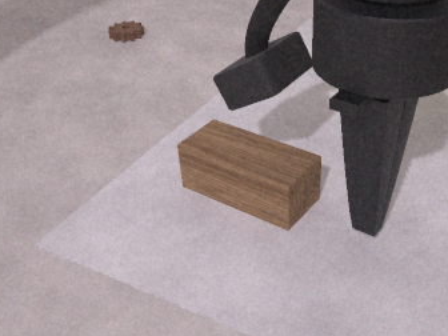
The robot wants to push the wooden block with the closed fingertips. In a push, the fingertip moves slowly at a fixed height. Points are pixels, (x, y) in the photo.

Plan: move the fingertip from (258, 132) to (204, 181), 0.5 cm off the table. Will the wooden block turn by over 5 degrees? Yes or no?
Yes
